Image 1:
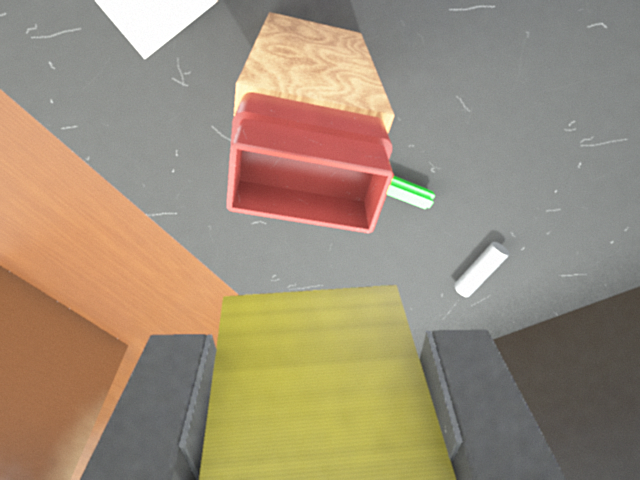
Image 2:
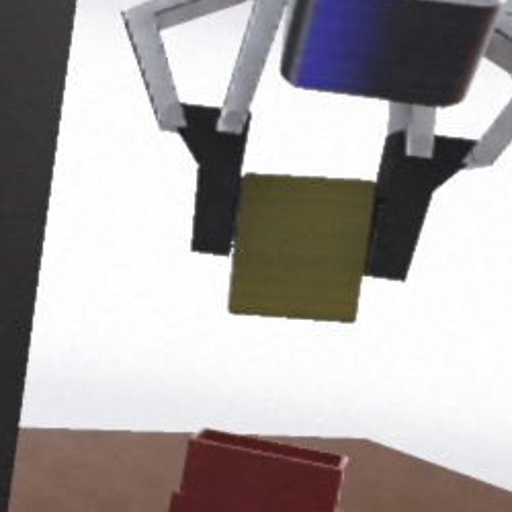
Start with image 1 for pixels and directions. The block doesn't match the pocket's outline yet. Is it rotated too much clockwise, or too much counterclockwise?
It's rotated too much counterclockwise.
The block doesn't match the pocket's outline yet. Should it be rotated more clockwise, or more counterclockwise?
It should be rotated more clockwise.
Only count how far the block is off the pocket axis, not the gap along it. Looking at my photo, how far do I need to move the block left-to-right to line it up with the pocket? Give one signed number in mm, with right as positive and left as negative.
-1 mm
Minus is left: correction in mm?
-1 mm
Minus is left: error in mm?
1 mm
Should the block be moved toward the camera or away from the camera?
toward the camera
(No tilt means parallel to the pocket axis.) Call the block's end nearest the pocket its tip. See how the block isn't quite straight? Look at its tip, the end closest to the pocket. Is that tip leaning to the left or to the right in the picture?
Left
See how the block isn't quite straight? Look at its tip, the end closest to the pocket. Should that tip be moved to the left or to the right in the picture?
Right
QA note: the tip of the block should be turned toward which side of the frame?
Right
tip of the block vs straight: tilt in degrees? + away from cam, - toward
-2°
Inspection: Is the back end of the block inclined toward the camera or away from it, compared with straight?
The back end is inclined 2° away from the camera.
